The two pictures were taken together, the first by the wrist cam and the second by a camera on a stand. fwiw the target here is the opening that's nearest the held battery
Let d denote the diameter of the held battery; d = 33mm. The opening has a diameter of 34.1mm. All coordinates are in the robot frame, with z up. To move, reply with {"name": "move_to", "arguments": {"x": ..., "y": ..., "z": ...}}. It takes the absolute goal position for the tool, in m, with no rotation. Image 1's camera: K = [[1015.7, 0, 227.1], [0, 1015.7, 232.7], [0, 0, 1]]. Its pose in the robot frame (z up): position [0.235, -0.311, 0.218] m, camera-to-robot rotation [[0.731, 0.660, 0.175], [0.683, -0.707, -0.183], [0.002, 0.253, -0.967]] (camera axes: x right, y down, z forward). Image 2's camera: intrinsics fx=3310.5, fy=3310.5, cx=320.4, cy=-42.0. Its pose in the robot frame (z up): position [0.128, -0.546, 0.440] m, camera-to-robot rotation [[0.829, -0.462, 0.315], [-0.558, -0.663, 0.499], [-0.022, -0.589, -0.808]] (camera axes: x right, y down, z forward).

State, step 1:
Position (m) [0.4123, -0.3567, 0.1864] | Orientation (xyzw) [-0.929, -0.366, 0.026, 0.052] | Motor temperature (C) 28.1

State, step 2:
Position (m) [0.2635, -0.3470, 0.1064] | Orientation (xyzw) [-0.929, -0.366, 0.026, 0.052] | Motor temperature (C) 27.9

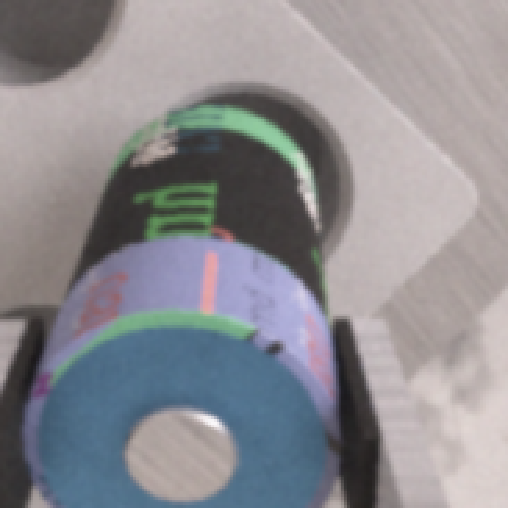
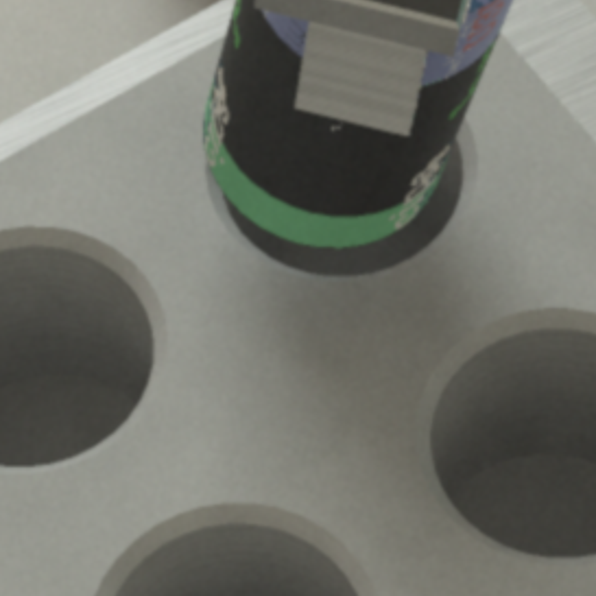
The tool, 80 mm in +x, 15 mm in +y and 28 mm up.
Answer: {"name": "move_to", "arguments": {"x": 0.3435, "y": -0.3320, "z": 0.1344}}
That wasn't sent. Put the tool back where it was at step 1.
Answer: {"name": "move_to", "arguments": {"x": 0.4123, "y": -0.3567, "z": 0.1864}}
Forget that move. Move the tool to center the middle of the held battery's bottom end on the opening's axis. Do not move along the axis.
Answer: {"name": "move_to", "arguments": {"x": 0.2680, "y": -0.3445, "z": 0.1064}}
